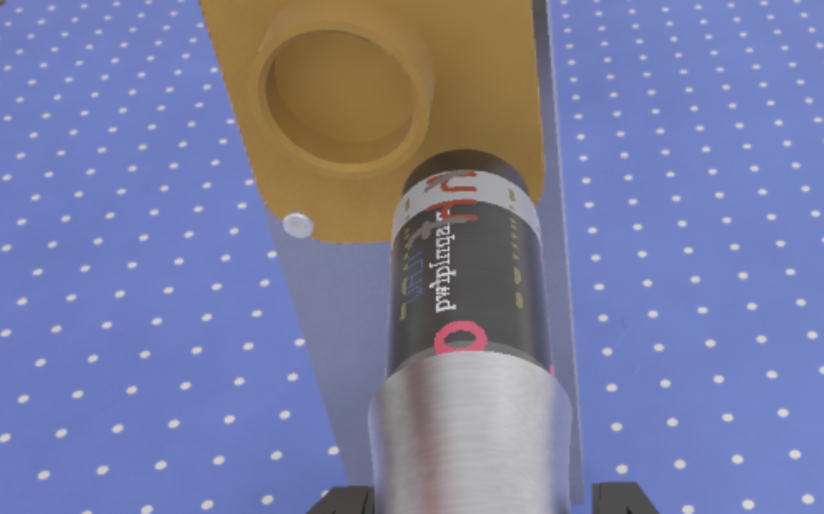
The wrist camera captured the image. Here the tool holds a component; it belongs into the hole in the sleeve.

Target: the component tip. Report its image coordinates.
[466, 198]
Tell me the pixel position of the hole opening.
[339, 104]
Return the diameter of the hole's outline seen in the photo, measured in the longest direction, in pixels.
154 px
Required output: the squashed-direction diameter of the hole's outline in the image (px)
125 px
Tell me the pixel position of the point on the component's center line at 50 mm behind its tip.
[471, 445]
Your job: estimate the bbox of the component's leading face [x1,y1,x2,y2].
[404, 148, 526, 244]
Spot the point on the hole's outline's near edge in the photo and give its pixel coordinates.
[349, 38]
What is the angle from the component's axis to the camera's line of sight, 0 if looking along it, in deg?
38°
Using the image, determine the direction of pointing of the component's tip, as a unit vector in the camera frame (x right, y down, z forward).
[-0.11, -0.73, 0.68]
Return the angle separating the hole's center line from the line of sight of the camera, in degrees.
31°
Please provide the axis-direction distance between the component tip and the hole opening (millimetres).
1.2 mm
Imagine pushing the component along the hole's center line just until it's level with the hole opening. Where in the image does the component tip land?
[466, 194]
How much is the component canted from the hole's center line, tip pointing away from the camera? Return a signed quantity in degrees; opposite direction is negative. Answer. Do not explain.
-3
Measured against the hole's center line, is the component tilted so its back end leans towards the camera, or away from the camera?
away
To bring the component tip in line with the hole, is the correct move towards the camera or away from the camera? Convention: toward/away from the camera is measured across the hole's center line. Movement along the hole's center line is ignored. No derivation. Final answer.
towards
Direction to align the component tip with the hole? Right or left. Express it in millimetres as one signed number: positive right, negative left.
-21.3
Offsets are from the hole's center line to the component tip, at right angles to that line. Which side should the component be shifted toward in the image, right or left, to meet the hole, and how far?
Left, 21.3 mm
